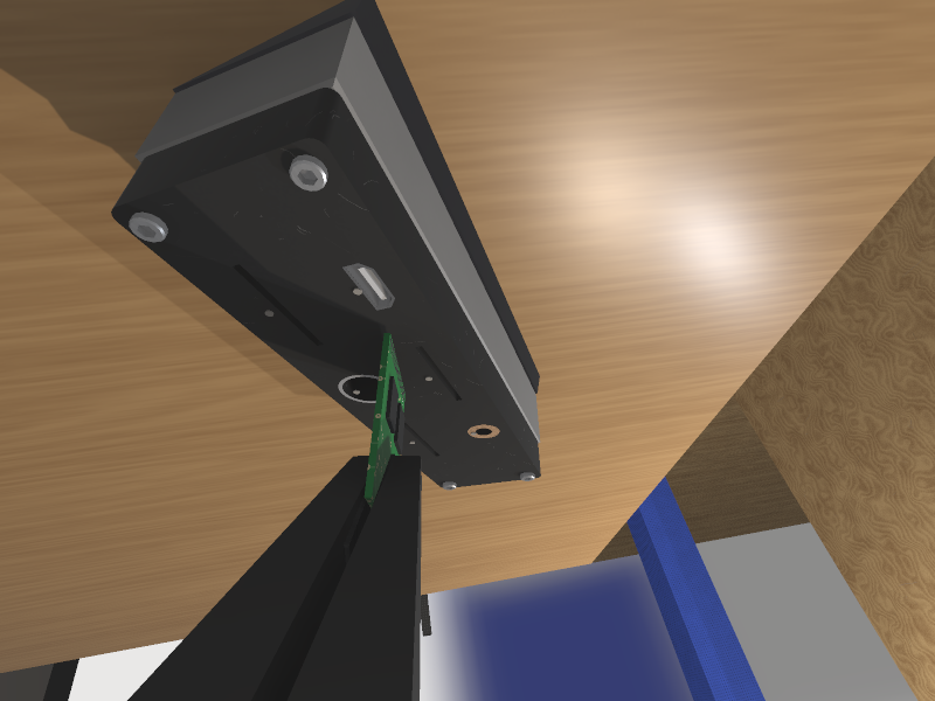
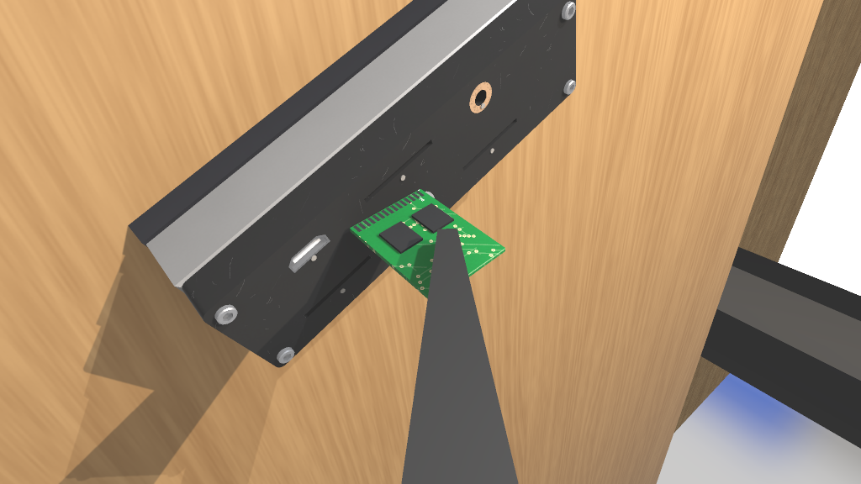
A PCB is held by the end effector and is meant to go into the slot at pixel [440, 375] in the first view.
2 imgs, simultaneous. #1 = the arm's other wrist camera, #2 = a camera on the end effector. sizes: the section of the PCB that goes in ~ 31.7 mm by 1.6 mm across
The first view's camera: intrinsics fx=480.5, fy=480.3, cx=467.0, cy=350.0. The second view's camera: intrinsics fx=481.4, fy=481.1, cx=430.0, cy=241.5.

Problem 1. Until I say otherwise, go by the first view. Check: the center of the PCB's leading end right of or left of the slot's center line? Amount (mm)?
13.1 mm left
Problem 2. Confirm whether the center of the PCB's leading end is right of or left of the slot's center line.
left
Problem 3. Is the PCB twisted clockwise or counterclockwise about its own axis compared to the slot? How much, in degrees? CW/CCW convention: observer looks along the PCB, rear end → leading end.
19° clockwise
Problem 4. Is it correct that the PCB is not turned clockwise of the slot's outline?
No
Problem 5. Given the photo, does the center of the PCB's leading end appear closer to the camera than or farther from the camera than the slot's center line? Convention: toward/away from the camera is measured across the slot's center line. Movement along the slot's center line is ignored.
closer
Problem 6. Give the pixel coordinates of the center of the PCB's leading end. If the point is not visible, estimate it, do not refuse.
[395, 365]
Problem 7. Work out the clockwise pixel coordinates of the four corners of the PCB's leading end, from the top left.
[384, 332], [390, 332], [405, 393], [400, 393]
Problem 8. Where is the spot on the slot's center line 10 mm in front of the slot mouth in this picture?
[439, 405]
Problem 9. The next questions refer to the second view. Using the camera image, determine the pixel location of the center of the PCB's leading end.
[386, 209]
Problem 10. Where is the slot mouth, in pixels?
[399, 170]
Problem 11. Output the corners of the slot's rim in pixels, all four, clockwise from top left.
[364, 199], [431, 139], [432, 143], [366, 202]
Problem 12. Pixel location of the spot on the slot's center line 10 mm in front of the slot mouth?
[418, 183]
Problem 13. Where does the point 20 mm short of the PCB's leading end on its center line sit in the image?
[423, 237]
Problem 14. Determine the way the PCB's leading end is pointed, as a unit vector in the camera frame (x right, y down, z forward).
[-0.67, -0.52, 0.54]
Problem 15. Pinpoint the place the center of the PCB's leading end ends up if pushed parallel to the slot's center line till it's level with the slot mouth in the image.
[384, 207]
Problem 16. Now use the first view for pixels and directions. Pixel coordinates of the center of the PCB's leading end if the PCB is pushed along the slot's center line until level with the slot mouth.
[396, 361]
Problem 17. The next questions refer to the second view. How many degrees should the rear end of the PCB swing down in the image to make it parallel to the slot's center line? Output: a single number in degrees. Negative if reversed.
0
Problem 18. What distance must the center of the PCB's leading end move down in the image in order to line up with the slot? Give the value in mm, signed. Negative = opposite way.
-13.5
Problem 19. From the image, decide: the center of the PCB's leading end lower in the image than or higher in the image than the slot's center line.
lower
